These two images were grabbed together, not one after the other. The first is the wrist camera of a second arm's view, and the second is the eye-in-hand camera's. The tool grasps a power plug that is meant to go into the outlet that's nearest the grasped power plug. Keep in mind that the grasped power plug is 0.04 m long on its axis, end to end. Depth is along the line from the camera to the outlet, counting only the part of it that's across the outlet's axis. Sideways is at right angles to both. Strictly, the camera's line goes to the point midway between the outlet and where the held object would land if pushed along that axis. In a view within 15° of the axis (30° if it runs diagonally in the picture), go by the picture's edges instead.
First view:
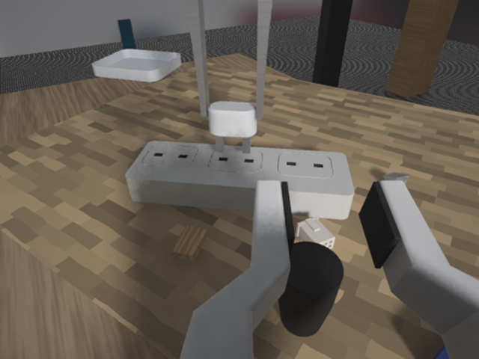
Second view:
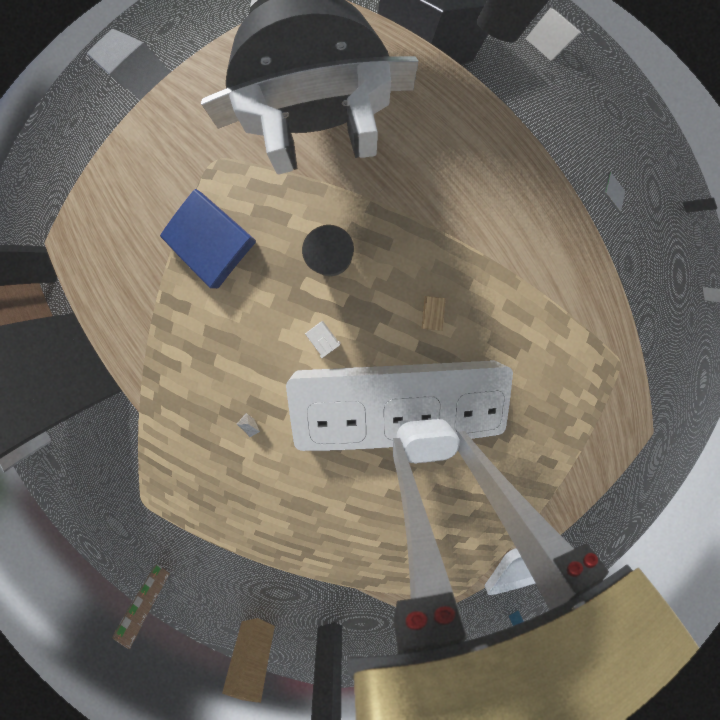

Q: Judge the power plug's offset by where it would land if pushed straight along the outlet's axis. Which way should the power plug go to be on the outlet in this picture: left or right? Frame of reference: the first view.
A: right

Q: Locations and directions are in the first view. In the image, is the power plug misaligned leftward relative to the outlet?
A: Yes

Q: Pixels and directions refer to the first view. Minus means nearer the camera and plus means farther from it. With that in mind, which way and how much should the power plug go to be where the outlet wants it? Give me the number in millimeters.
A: +1.4 mm

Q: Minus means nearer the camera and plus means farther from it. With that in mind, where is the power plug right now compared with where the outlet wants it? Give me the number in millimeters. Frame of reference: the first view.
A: -1.4 mm
